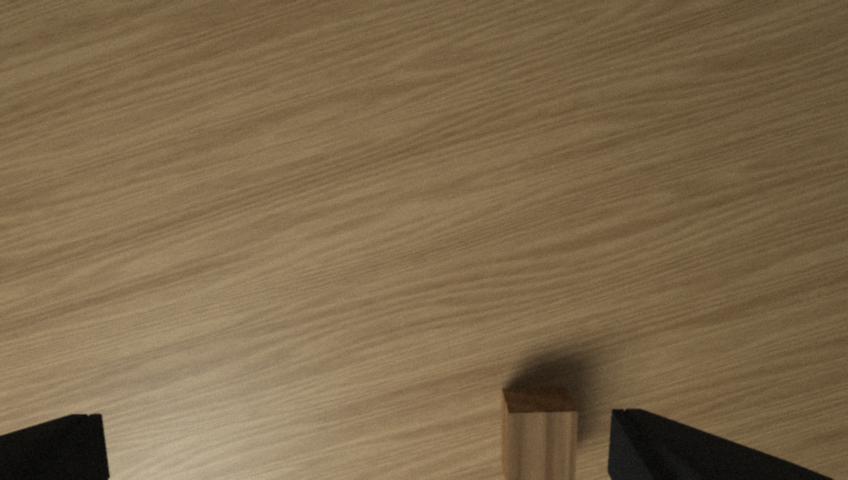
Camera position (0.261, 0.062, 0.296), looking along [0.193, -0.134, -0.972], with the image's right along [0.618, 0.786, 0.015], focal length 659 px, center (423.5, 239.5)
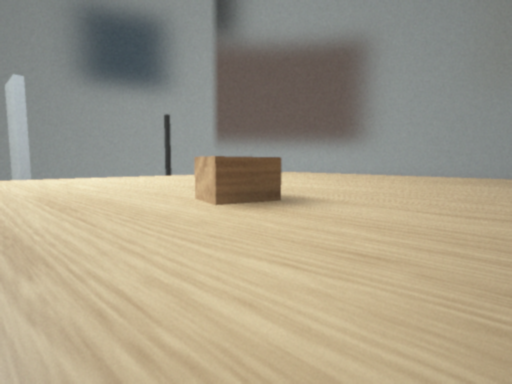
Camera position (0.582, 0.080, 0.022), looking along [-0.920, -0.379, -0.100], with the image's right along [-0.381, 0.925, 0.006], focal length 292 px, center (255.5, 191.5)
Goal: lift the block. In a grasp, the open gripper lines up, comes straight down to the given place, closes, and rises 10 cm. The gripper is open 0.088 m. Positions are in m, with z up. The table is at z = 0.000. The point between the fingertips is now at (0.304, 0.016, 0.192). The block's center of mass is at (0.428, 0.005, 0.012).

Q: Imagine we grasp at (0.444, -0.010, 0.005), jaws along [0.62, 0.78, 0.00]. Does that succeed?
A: Yes.
